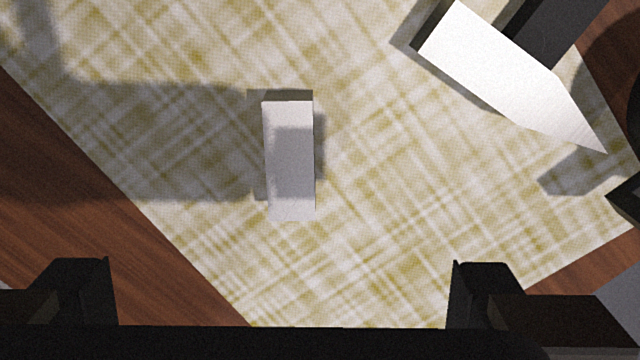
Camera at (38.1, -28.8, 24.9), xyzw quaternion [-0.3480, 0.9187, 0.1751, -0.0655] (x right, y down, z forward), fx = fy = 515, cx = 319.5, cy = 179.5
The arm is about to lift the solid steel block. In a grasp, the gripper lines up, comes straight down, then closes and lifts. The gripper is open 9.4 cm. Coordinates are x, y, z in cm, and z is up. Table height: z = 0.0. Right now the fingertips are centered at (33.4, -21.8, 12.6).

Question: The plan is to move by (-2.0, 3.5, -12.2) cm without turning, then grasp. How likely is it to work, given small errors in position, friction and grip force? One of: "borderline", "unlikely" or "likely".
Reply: unlikely

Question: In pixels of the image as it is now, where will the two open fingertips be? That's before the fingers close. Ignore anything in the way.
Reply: (196, 223) and (373, 225)
